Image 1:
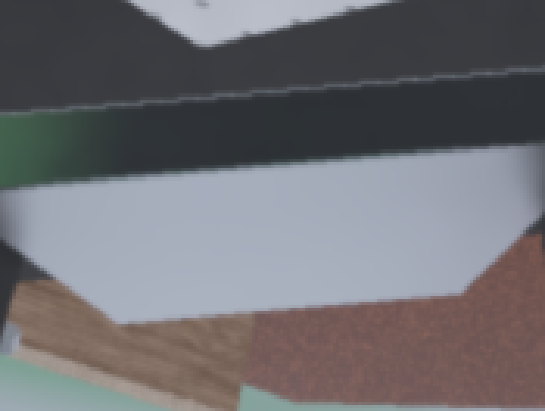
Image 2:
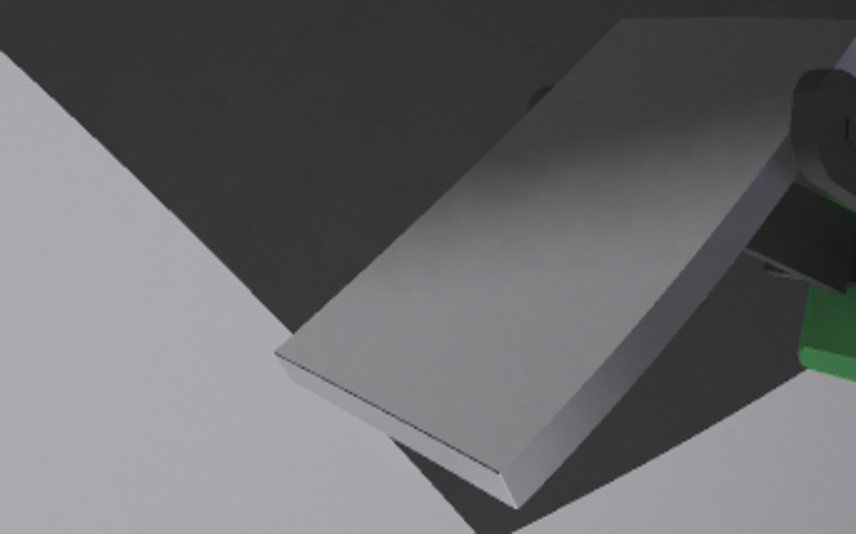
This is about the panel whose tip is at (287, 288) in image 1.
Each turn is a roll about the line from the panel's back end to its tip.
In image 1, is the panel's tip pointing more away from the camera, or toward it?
Away
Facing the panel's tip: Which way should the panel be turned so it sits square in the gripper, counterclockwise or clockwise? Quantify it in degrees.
Counterclockwise, 5 degrees
